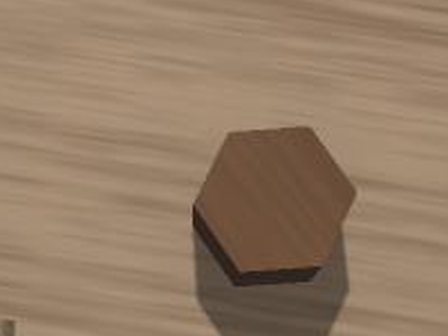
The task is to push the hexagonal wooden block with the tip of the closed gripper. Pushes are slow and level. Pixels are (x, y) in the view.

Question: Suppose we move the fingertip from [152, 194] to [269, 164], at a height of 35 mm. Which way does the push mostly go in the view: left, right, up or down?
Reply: right

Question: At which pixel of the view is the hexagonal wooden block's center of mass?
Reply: [270, 210]

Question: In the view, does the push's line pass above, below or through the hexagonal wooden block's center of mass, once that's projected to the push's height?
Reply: Above it

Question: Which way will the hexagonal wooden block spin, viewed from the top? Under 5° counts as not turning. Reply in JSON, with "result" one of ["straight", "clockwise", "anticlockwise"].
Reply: {"result": "clockwise"}
